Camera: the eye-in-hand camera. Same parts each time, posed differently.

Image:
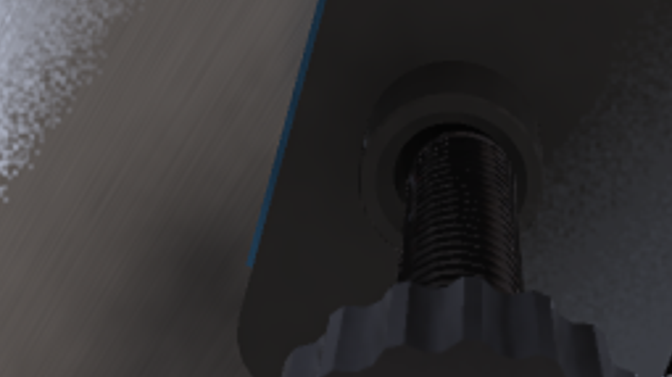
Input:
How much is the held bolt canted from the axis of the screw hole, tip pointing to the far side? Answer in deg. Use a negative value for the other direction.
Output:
0
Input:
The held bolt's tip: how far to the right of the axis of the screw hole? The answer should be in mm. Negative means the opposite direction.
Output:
1.2

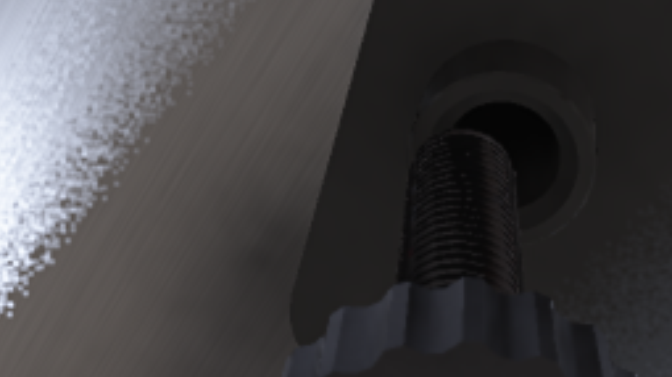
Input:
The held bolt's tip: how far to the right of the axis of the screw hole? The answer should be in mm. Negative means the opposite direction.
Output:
-4.1

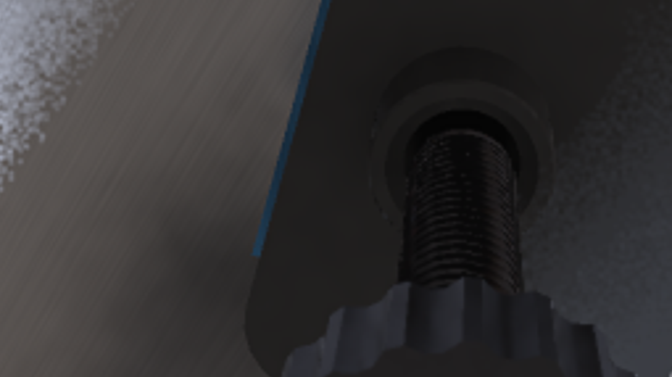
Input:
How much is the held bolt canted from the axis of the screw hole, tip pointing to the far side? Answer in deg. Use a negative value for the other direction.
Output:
0
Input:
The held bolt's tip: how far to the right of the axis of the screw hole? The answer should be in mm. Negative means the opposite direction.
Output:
0.0
